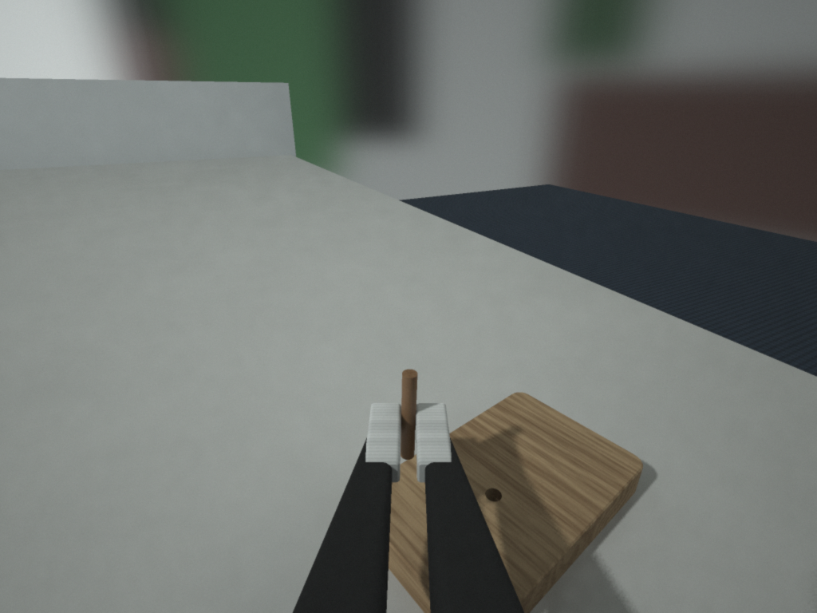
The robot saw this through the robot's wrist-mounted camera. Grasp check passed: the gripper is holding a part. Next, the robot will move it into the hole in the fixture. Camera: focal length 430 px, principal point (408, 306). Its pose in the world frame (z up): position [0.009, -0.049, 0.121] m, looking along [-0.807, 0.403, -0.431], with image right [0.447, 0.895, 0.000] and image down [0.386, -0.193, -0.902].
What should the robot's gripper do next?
Shift the part 26.8 mm to the right and 0.9 mm toward the viewer. Then slide it straight in.

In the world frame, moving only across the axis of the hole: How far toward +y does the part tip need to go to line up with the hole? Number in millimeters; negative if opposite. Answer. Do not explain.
21.7

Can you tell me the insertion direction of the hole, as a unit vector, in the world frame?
[0.00, 0.00, -1.00]

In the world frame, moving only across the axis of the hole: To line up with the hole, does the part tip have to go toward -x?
no

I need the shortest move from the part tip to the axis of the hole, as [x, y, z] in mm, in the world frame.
[15.8, 21.7, 0.0]

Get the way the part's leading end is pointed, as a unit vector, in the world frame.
[-0.01, -0.02, -1.00]
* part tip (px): (407, 454)
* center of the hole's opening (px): (493, 494)
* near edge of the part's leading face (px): (406, 459)
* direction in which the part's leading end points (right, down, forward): [-0.02, 0.90, 0.43]
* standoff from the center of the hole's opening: 12.1 mm
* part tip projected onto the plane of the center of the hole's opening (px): (407, 483)
